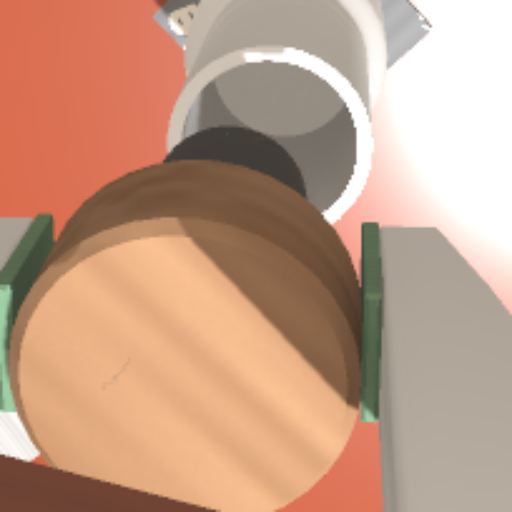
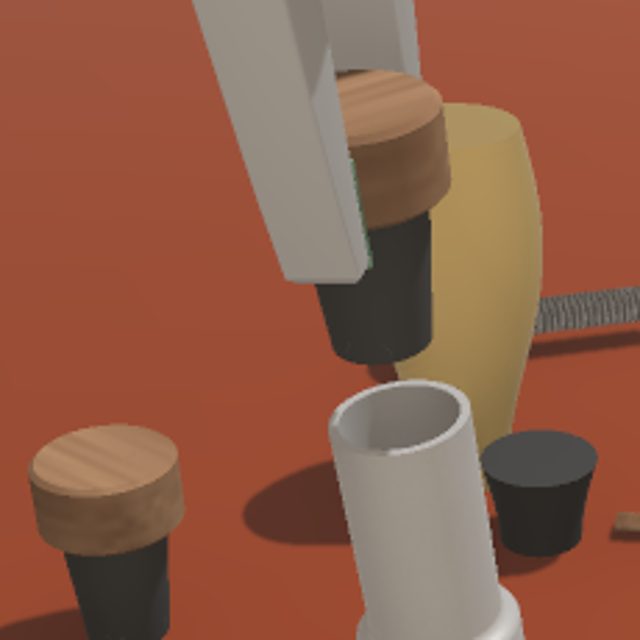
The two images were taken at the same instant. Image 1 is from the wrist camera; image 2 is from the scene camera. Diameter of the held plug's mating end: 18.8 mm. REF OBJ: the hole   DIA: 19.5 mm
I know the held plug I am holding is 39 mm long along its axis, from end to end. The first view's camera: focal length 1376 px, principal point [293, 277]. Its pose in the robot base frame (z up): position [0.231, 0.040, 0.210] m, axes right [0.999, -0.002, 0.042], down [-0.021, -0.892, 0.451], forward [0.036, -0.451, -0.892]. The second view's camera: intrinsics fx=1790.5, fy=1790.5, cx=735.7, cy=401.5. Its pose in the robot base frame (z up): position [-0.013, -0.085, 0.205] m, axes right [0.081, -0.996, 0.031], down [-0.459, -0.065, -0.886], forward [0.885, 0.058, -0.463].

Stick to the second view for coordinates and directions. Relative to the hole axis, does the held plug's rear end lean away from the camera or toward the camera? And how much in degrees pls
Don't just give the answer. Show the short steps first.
Tip at [382, 339]
30 mm back along its center line: [356, 160]
If it were straight, that would be at [348, 158]
The difference has a component of 2.1 px toward the camera
At about 2.7 px/mm, that's 2.1 / 2.7 = 0.8 mm
Its rear end leans asin(0.8 / 30) = 2° that way, so its tip points away from the camera
Answer: toward, 2 degrees
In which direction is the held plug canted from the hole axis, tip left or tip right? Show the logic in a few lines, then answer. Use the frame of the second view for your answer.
Tip at [382, 339]
30 mm back along its center line: [356, 160]
If it were straight, that would be at [348, 158]
The difference has a component of 7.3 px right
At about 7.06 px/mm, that's 7.3 / 7.06 = 1.0 mm
Its rear end leans asin(1.0 / 30) = 2° that way, so its tip points left
Answer: left
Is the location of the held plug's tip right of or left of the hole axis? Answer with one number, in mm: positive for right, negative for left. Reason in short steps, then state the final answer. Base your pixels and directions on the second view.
Tip at [382, 339], hole at [399, 416]
Gap along the axis ≈ 15.9 mm
Pushed straight in, it lands at [398, 427]
Its miss has a component of 2.4 px left
Scale that way ≈ 6.42 px/mm
Offset = 2.4 / 6.42 = 0.4 mm
Answer: -0.4
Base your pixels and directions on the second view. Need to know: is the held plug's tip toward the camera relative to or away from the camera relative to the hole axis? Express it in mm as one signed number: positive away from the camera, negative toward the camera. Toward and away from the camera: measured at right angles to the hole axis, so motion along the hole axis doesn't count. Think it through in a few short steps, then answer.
The second view: tip at [382, 339], hole at [399, 416]
The first view: tip at [230, 198], hole at [269, 147]
Let g be the gap along the axis, d the offset away from the second view's camera, and s the offset to the right in the second view
s ≈ -0.4 mm
In the second view it looks 12.1 mm out along the axis: 0.86 g + 0.51 d = 12.1
In the first view it looks -2.9 mm across the axis (right is positive): 0.87 d + 0.49 s = -2.9
Solving: g = 15.9 mm, d = -3.1 mm
Answer: -3.1
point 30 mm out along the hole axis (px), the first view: [252, 242]
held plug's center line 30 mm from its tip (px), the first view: [196, 333]
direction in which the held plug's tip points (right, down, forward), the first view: [0.05, -0.41, 0.91]
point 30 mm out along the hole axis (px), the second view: [368, 247]
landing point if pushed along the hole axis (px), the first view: [241, 152]
